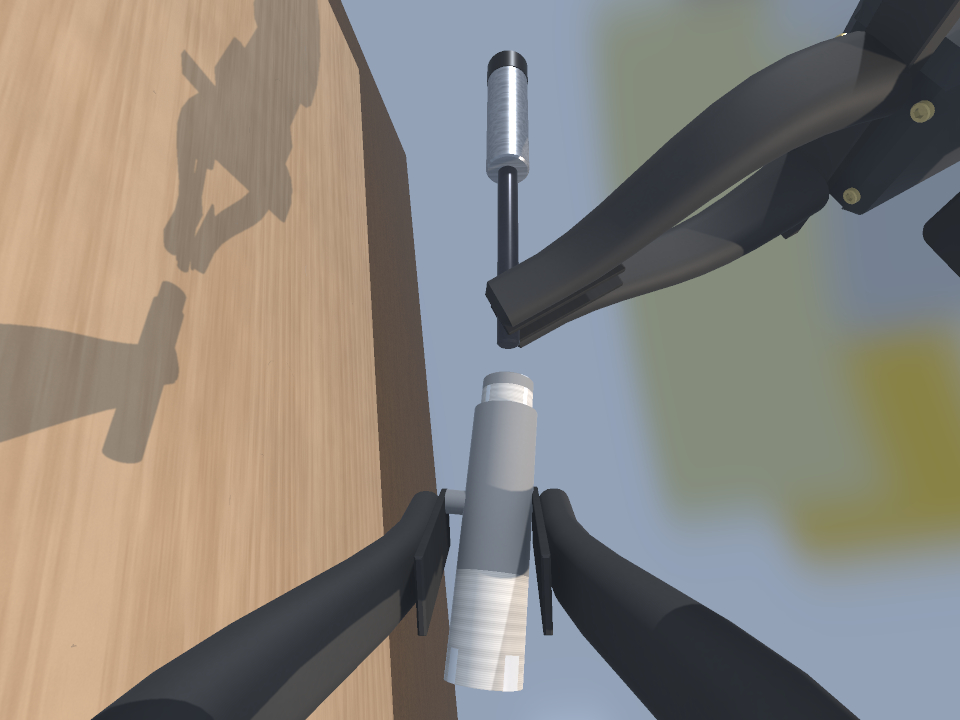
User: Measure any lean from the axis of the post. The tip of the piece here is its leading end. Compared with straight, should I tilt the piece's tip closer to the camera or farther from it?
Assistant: Closer to the camera.
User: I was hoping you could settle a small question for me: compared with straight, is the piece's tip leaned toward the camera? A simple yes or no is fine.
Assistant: No
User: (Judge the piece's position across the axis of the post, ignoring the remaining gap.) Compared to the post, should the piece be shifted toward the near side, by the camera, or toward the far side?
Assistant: Toward the far side, 2.3 mm.
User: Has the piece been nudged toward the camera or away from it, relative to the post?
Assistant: Toward it
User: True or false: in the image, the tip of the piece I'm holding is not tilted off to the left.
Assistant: True
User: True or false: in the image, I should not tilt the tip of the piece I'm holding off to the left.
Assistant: False
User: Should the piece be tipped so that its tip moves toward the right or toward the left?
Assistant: Its tip should move toward the left.
